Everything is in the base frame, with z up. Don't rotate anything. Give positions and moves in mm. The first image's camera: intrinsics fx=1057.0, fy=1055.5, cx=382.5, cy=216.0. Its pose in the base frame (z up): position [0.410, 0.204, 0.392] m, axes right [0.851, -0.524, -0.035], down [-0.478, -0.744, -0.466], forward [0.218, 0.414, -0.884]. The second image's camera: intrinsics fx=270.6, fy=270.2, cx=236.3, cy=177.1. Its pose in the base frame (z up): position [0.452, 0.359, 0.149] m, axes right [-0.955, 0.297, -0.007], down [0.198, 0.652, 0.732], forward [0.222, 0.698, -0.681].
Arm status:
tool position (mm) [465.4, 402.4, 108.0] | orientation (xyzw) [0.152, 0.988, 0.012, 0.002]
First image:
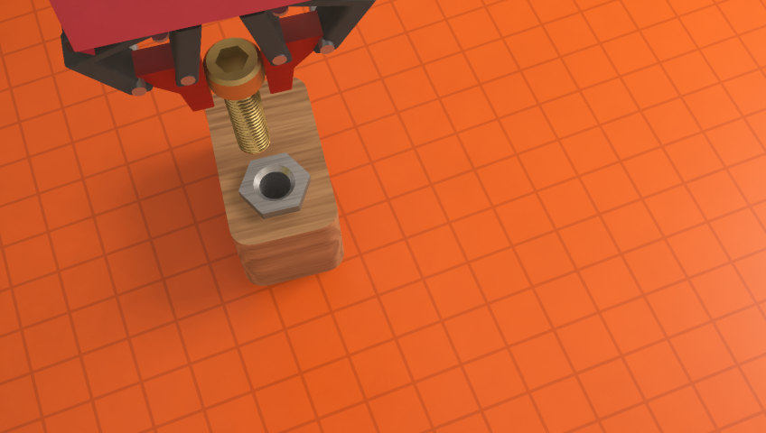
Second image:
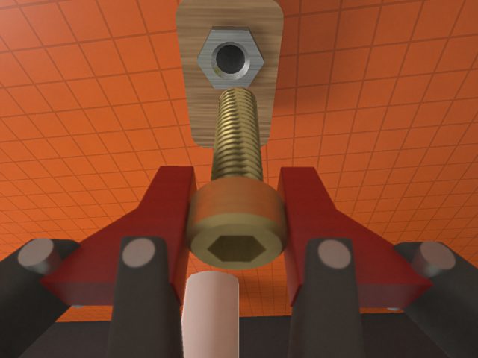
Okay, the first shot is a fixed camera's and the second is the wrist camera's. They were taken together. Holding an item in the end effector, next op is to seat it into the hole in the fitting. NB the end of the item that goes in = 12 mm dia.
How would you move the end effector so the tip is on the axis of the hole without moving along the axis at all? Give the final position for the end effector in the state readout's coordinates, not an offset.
[469.8, 405.8, 108.0]
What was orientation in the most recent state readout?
[0.152, 0.988, 0.012, 0.002]
